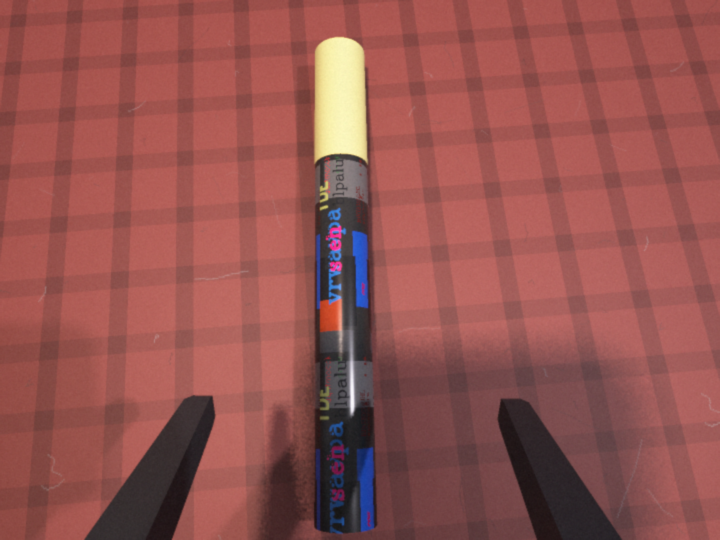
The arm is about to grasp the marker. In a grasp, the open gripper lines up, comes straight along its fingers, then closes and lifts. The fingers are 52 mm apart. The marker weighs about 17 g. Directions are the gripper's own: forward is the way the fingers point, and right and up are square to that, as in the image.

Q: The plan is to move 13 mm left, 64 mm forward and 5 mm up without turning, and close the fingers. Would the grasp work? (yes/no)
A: yes

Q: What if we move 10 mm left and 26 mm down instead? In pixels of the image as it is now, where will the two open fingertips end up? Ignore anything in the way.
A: [180, 504] and [434, 507]

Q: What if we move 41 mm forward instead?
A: [257, 298] and [458, 300]

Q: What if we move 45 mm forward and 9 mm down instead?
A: [262, 320] and [452, 322]

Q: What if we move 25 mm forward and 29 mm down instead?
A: [253, 428] and [459, 430]
